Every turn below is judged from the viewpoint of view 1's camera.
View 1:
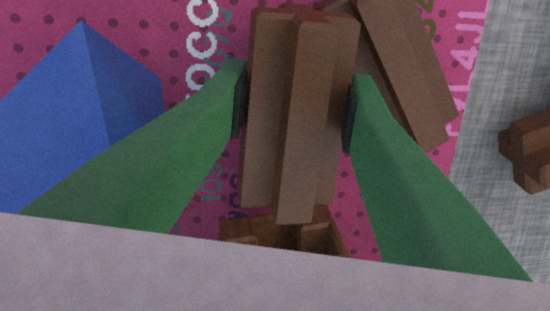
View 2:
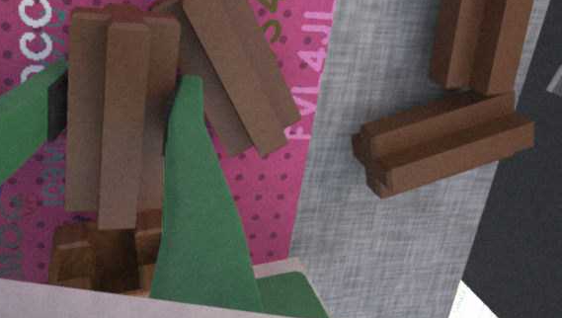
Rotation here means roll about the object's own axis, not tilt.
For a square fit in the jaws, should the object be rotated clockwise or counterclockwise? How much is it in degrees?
Clockwise, 16°
